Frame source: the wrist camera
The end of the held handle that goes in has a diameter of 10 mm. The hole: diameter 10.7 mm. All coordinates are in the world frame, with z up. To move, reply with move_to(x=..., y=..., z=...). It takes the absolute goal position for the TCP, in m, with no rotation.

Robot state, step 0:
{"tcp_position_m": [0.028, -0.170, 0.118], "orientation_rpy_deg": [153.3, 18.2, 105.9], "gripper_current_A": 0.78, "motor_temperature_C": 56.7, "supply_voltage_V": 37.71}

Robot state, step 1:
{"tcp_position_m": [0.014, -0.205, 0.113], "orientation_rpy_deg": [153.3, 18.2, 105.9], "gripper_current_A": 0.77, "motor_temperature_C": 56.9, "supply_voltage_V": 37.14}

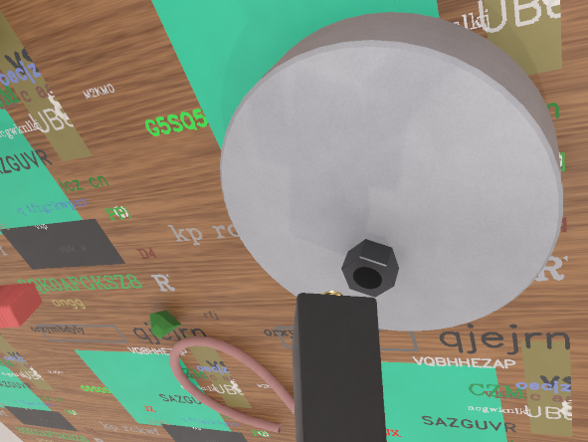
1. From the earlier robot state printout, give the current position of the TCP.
[0.014, -0.205, 0.113]
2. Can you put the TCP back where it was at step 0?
move_to(x=0.028, y=-0.170, z=0.118)
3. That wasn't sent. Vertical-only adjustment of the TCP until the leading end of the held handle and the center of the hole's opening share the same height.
move_to(x=0.014, y=-0.205, z=0.100)
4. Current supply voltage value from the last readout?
37.14 V
